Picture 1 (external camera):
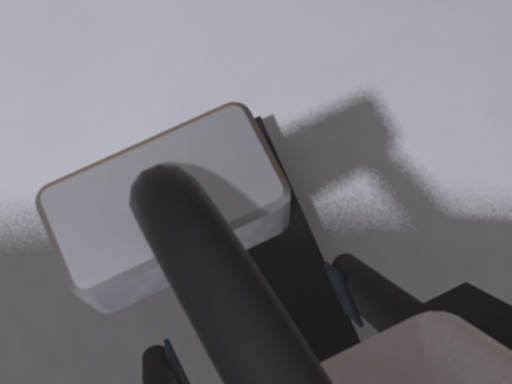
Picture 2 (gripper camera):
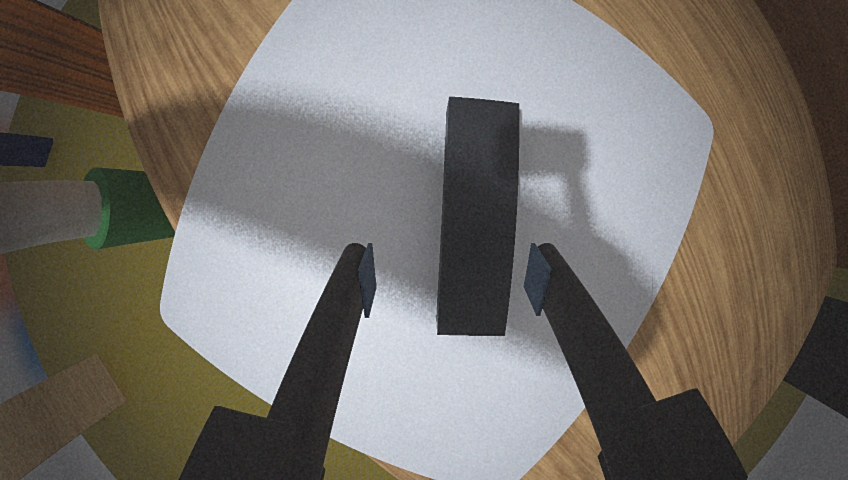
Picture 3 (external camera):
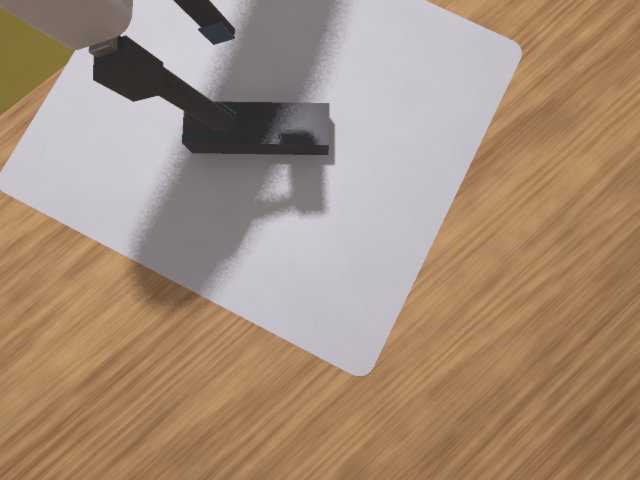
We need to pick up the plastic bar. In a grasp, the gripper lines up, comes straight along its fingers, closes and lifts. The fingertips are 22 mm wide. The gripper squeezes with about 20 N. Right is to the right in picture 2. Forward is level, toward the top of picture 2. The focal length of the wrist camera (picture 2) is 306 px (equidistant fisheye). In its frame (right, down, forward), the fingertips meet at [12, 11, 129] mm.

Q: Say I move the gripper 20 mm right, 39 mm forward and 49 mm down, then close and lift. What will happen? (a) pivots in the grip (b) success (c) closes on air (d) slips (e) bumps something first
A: b

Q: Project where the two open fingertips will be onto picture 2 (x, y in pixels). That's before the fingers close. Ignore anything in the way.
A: [424, 183] and [534, 185]

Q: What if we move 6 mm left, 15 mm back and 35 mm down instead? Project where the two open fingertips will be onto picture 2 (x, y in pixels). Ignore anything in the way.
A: [375, 281] and [495, 281]

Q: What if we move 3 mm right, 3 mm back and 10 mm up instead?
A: [378, 277] and [541, 276]

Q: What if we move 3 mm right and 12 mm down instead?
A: [385, 261] and [525, 260]
